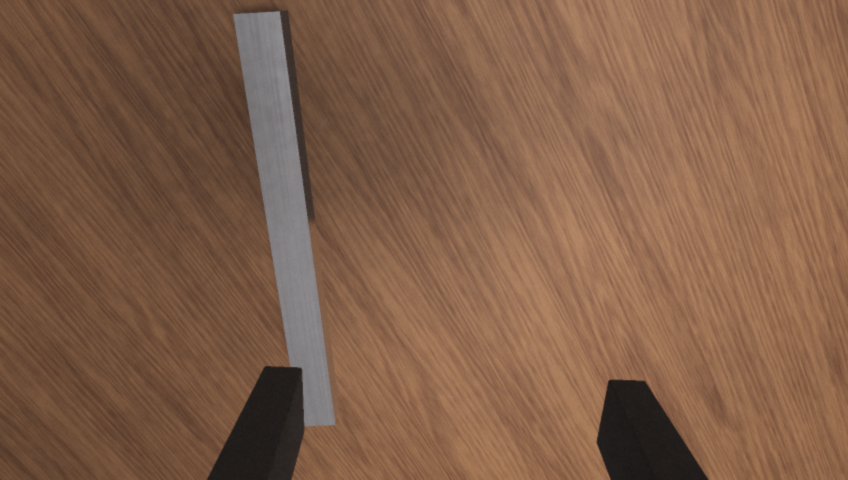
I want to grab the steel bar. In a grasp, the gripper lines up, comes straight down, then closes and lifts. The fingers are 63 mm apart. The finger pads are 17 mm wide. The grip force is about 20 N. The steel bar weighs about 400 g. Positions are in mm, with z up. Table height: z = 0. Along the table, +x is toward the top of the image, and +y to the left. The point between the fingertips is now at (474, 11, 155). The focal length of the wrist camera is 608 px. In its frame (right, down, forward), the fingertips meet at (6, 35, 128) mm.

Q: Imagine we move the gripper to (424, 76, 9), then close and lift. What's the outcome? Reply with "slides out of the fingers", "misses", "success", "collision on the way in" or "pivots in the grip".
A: success
